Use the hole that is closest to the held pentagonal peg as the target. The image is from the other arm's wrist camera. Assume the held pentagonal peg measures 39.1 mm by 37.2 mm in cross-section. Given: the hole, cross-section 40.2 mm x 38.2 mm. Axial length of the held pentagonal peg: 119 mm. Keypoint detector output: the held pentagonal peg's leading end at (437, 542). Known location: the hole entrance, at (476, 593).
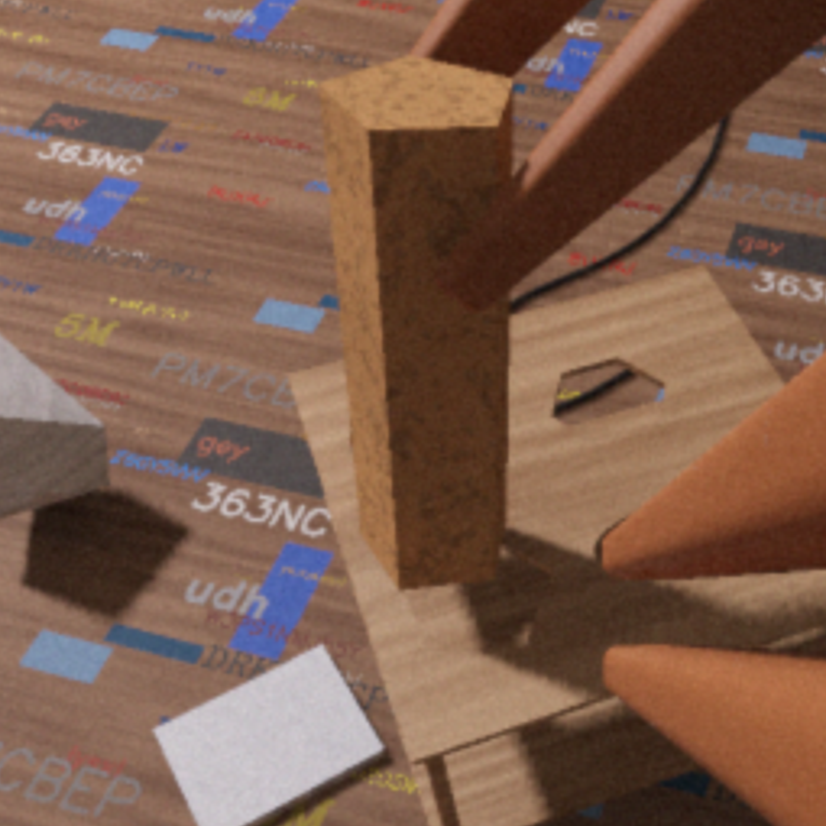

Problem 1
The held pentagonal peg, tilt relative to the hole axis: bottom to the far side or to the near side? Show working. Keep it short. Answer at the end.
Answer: Bottom at (437, 542)
50 mm back along its center line: (432, 384)
If it were straight, that would be at (412, 411)
The difference has a component of 26.9 px to the far side
At about 3.08 px/mm, that's 26.9 / 3.08 = 8.7 mm
Its top leans asin(8.7 / 50) = 10° that way, so its bottom points to the near side
Final answer: near side
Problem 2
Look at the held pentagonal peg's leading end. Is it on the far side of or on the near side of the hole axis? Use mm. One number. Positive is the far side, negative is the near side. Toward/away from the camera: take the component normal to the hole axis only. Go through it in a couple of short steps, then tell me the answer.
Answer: Bottom at (437, 542), hole at (476, 593)
Gap along the axis ≈ 6.0 mm
Pushed straight in, it lands at (440, 555)
Its miss has a component of 43.1 px to the far side
Scale that way ≈ 3.04 px/mm
Offset = 43.1 / 3.04 = 14.2 mm
Final answer: 14.2
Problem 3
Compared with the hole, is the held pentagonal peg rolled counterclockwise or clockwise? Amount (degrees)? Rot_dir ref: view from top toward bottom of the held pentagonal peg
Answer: counterclockwise, 10°
